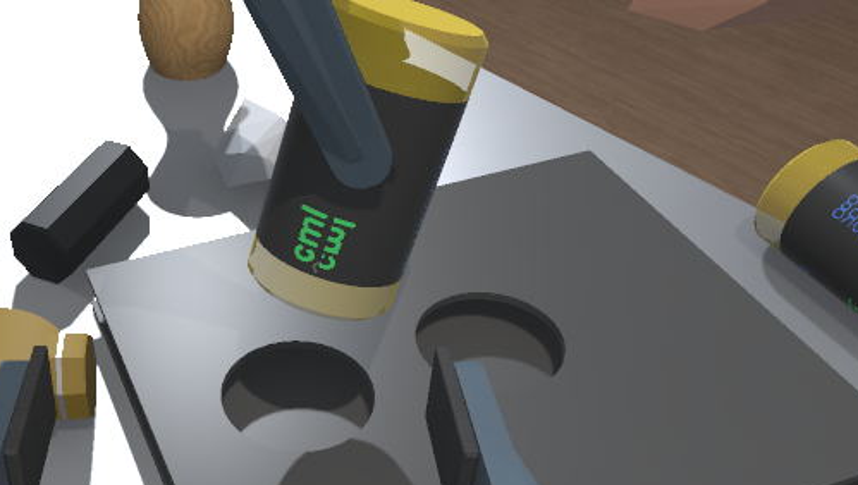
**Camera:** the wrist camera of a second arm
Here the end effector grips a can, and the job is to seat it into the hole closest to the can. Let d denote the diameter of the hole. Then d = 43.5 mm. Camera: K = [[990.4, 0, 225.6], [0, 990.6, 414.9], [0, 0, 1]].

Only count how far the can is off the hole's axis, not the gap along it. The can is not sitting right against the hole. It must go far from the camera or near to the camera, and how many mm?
Near to the camera, by 3.6 mm.
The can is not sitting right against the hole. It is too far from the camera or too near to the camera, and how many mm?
Too far from the camera, by 3.6 mm.
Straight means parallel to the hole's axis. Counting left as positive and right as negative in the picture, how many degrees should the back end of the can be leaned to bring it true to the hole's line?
14°
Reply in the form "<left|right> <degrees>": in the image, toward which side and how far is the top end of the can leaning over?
right 14
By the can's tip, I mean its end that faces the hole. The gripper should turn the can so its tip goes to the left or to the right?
So the tip goes to the right.
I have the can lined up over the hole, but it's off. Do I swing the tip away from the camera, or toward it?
Away from the camera.
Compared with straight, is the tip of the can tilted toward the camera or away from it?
The tip is tilted 16° toward the camera.
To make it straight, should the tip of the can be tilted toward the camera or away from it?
The tip should be tilted 16° away from the camera.
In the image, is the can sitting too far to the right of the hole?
Yes
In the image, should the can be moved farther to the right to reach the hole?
No
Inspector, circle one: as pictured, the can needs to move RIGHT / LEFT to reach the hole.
Left
